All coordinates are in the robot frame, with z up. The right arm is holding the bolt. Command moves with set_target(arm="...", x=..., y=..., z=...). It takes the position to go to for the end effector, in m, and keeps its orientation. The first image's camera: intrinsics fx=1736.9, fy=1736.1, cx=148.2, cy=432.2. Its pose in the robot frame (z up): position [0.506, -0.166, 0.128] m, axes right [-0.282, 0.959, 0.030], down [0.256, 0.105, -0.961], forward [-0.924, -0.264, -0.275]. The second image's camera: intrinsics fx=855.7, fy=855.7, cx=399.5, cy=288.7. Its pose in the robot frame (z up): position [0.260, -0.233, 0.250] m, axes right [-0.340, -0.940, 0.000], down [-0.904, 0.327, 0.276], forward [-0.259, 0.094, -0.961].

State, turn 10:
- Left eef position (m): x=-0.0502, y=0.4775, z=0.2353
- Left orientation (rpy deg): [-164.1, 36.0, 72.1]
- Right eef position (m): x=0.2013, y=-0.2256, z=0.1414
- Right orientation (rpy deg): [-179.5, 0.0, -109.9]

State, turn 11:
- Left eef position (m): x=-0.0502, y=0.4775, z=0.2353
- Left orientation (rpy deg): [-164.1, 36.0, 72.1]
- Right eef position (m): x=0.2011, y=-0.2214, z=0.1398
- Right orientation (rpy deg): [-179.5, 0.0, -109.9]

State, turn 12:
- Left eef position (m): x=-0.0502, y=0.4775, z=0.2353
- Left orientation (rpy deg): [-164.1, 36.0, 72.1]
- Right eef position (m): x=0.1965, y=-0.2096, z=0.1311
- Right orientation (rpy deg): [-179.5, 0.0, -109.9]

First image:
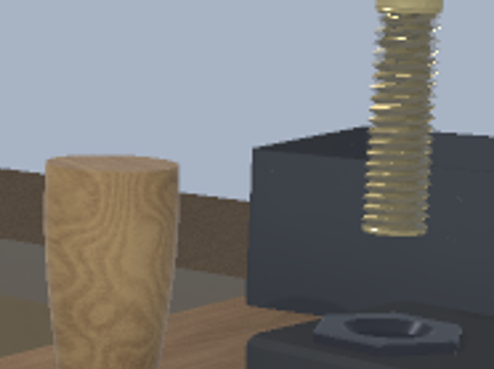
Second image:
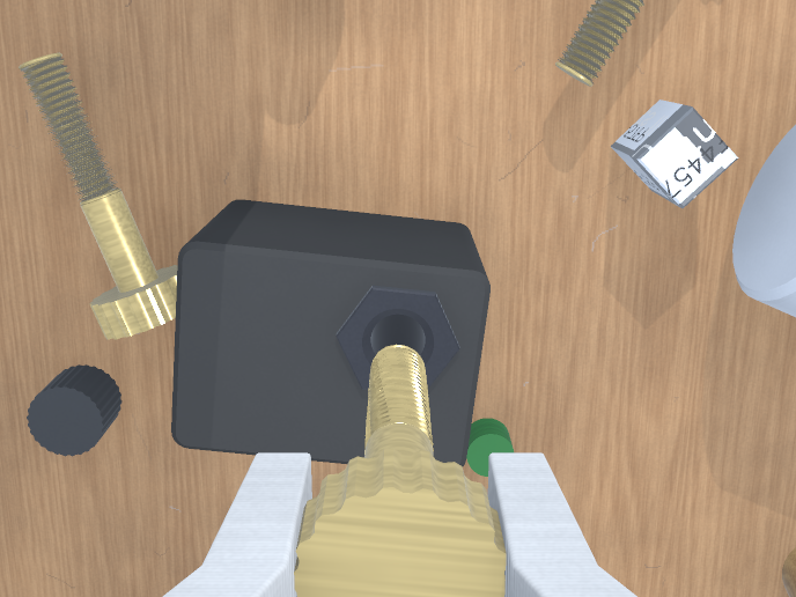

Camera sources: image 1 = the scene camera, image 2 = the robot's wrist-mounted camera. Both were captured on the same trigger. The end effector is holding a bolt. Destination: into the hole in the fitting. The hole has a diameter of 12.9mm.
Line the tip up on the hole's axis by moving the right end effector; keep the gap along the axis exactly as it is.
set_target(arm="right", x=0.1962, y=-0.2095, z=0.1311)
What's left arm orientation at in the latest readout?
[-164.1, 36.0, 72.1]
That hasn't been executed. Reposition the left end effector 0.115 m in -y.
set_target(arm="left", x=-0.0502, y=0.3625, z=0.2353)
